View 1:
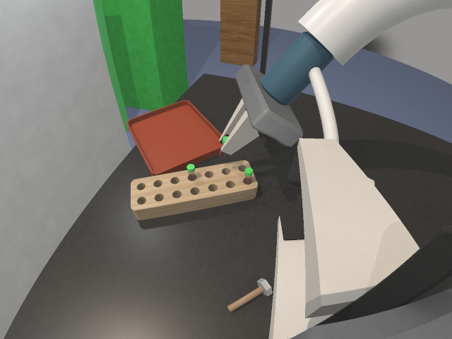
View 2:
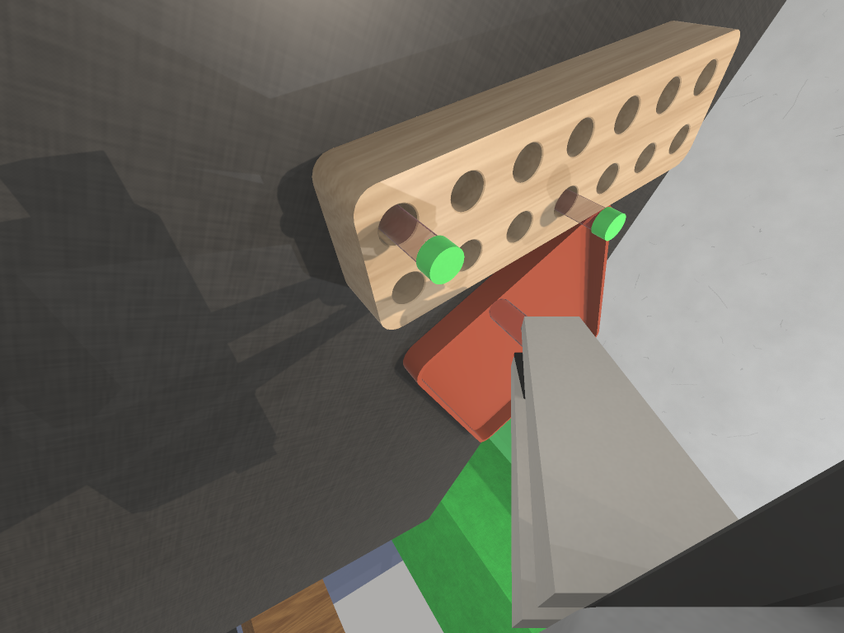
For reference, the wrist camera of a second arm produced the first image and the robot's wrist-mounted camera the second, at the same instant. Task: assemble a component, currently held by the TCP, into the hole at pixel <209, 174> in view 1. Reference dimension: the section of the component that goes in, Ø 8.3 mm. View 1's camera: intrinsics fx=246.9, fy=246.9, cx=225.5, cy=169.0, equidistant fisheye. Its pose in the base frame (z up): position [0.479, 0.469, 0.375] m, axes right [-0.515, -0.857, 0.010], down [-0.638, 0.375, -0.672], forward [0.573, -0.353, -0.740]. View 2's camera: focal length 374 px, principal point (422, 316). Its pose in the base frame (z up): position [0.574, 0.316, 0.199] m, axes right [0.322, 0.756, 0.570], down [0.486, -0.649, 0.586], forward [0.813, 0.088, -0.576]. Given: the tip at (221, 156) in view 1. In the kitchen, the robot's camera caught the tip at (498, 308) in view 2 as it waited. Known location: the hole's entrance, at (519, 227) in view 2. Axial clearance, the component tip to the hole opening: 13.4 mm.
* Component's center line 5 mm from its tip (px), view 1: (222, 154)
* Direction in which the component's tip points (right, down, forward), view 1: [-0.19, 0.54, 0.82]
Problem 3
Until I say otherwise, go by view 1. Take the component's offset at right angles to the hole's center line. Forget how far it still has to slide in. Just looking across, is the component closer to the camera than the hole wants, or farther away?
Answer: farther away
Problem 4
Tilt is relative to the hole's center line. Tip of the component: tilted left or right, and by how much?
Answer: Left by 10°
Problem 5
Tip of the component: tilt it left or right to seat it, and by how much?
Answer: Right by 10°
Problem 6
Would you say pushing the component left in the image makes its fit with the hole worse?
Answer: No
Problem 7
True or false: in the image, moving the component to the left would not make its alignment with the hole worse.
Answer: True
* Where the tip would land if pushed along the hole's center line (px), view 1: (221, 163)
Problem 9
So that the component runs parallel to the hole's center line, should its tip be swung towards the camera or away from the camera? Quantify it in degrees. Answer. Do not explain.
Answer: Towards, 9 degrees
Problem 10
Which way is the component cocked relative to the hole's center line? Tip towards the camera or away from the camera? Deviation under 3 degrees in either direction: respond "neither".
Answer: Away
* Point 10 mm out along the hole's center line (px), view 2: (541, 241)
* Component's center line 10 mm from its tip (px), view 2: (516, 323)
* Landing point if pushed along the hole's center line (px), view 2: (472, 287)
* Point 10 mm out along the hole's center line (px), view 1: (208, 169)
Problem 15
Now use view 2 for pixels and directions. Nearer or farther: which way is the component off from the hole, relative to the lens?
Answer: Nearer
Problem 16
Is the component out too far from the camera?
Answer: No
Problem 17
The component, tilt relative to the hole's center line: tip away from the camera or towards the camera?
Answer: Away
